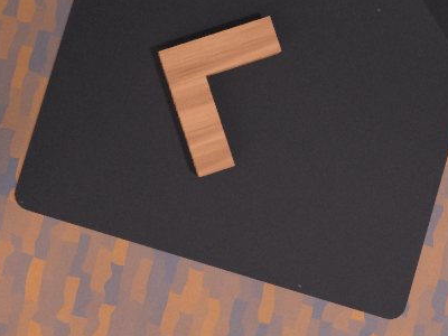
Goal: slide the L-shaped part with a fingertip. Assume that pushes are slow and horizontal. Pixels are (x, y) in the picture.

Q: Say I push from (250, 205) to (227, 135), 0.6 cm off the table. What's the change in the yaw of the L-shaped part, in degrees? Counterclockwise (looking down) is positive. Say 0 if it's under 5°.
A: 0
